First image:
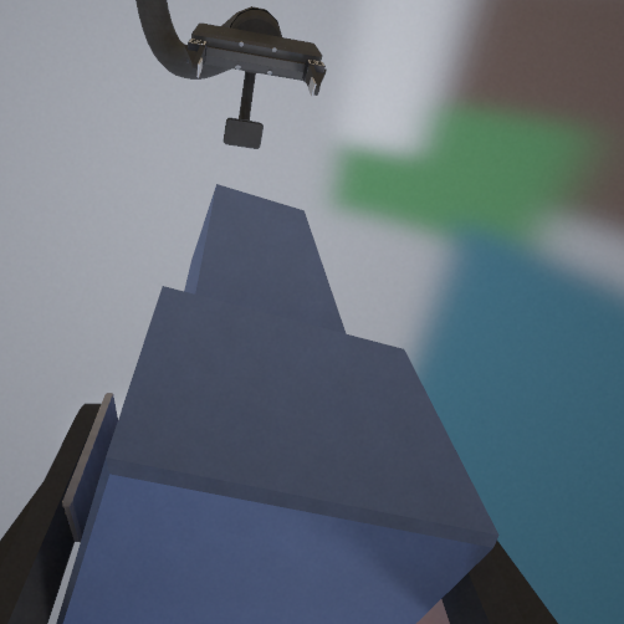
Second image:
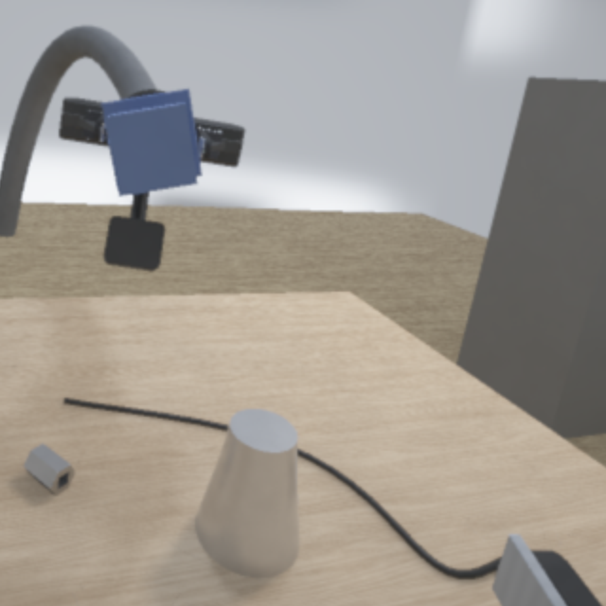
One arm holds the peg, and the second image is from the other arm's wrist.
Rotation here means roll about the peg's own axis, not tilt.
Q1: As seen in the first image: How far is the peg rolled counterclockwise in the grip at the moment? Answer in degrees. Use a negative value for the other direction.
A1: -19
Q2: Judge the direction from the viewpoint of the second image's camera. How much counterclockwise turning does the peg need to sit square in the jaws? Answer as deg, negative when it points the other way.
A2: -19
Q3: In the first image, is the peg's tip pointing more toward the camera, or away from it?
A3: Away
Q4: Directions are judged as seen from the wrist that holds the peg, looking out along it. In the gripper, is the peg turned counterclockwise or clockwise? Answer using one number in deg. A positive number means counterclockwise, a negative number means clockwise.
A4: -19
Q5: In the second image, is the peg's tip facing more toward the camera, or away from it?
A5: Toward
